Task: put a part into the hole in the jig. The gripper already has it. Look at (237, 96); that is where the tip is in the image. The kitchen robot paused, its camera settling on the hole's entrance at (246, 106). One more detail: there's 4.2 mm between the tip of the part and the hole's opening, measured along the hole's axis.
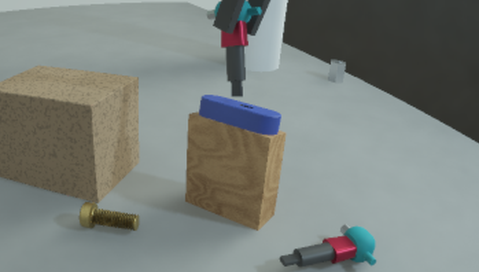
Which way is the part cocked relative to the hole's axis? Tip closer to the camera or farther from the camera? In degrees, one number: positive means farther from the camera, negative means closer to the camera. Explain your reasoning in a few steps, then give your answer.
If it were straight, the part would be seen about 80° from end-on
It's seen about 90° from end-on
Its rear end leans 90 - 80 = 10° farther from the camera, so its tip points closer to the camera
So: -10
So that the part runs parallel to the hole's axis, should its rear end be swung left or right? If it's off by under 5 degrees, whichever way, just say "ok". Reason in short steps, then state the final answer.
Tip at (237, 96)
30 mm back along its center line: (234, 46)
If it were straight, that would be at (246, 46)
The difference has a component of 11.6 px left
At about 1.73 px/mm, that's 11.6 / 1.73 = 6.7 mm
Its rear end leans asin(6.7 / 30) = 13° that way, so its tip points right
So: right
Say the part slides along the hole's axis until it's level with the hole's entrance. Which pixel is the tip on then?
(236, 103)
